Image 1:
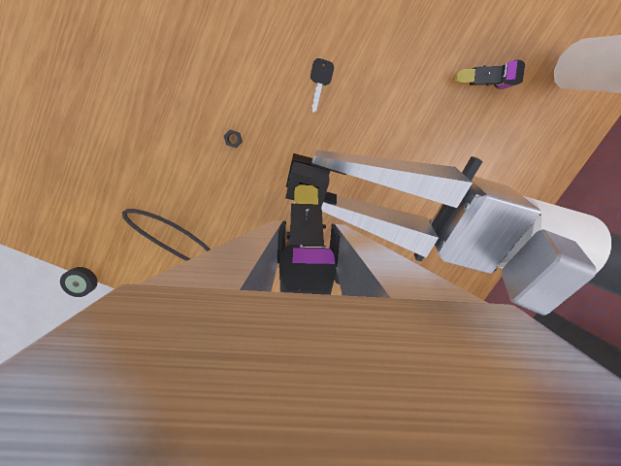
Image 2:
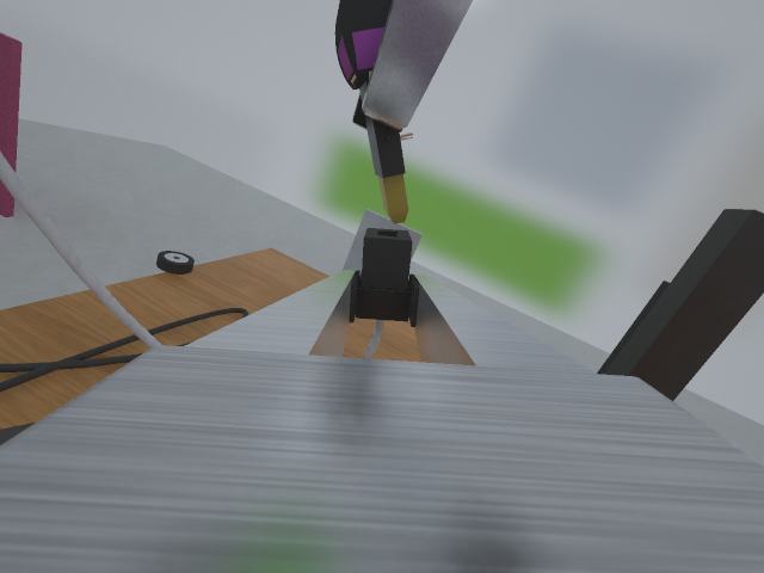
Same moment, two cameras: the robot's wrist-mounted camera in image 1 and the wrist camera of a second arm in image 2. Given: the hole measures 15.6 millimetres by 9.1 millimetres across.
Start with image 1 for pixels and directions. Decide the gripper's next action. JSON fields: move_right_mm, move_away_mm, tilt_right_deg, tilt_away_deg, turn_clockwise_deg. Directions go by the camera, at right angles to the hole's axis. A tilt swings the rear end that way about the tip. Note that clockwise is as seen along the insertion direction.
{"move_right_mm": 0.9, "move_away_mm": 4.2, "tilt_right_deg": -3, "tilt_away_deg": -15, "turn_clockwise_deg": 11}
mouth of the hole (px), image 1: [307, 190]
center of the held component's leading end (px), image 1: [305, 187]
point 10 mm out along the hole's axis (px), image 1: [306, 196]
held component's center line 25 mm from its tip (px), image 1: [306, 214]
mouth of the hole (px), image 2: [387, 233]
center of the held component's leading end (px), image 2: [397, 221]
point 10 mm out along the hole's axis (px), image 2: [389, 211]
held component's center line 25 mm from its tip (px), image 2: [387, 164]
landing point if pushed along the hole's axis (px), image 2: [396, 233]
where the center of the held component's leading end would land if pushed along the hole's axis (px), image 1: [306, 184]
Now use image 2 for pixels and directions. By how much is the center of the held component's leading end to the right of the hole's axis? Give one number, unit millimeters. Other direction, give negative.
4
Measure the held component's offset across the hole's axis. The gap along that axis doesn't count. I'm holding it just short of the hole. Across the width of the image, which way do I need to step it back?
To the left.
